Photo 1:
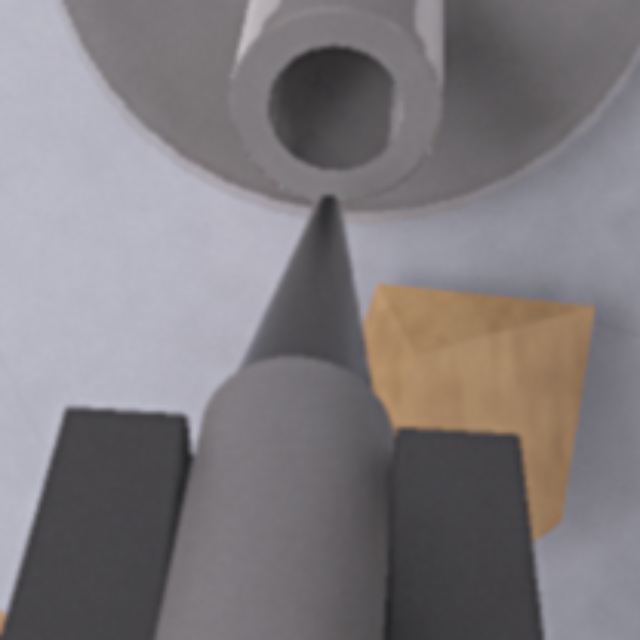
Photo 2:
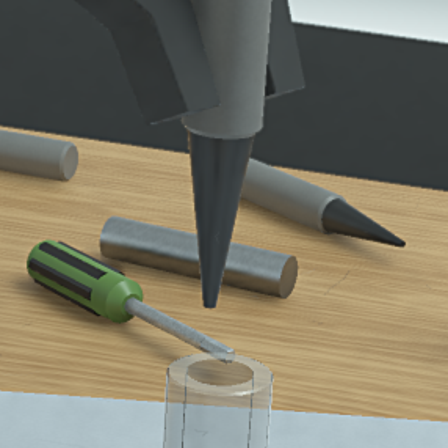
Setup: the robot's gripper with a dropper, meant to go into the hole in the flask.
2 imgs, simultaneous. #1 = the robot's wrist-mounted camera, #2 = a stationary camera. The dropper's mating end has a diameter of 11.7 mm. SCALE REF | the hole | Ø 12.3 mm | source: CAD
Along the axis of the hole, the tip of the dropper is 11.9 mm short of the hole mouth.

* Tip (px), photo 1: [328, 206]
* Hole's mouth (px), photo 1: [335, 109]
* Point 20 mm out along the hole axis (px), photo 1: [321, 219]
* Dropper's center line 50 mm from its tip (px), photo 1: [277, 589]
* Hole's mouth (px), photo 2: [220, 372]
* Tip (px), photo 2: [209, 306]
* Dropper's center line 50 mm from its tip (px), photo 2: [228, 31]
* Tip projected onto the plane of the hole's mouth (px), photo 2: [205, 367]
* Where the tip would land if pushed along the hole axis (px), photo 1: [335, 143]
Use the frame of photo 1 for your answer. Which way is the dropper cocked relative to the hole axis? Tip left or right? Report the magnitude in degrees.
Right, 0.5°
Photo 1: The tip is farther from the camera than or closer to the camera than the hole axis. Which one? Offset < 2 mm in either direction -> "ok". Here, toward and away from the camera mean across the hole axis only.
Farther
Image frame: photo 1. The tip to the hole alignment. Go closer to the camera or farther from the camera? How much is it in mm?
Closer, 3.3 mm
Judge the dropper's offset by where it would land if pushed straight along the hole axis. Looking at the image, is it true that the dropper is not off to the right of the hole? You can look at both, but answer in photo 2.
Yes
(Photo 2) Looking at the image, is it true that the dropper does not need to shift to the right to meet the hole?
No
